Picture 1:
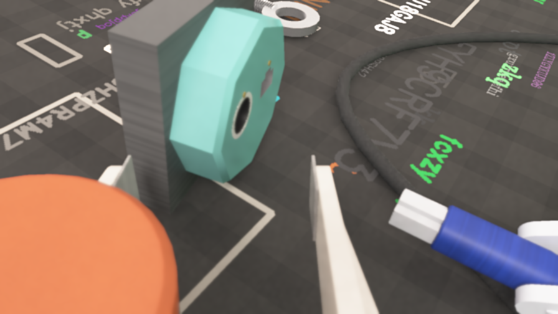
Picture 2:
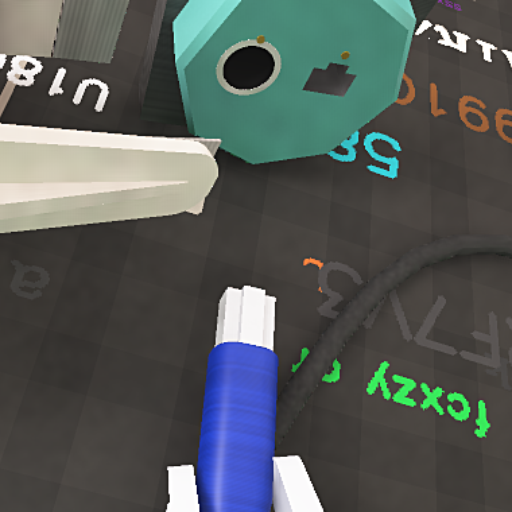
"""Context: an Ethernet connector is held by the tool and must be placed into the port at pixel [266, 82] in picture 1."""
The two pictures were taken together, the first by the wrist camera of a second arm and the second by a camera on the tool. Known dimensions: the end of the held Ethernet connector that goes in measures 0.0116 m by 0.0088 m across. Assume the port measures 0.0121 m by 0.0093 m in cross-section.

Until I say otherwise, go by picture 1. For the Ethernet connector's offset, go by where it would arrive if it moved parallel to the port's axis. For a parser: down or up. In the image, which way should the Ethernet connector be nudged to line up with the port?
up
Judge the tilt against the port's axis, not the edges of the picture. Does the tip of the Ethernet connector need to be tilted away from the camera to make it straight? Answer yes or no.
no
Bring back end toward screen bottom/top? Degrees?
Toward screen top, 6°
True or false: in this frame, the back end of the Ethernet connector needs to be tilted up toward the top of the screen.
True
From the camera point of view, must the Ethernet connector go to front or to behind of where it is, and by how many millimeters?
To behind, 7 mm
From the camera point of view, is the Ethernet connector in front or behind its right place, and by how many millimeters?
In front, 7 mm
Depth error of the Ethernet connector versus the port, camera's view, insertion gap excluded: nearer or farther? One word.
nearer
